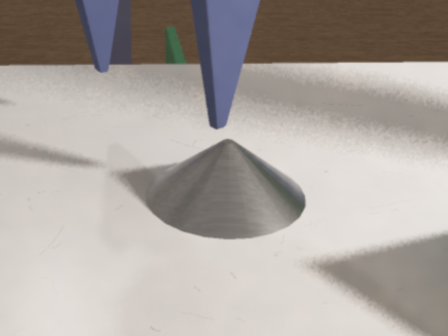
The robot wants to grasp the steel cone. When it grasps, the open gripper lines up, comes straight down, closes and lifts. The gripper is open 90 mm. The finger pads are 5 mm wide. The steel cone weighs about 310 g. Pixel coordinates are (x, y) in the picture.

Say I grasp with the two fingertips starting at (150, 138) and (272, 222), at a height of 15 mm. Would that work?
No.
